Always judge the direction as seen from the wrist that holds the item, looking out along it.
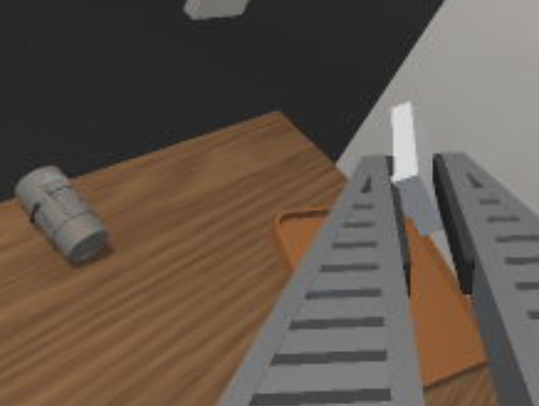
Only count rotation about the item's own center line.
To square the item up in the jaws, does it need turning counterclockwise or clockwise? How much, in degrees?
23° clockwise
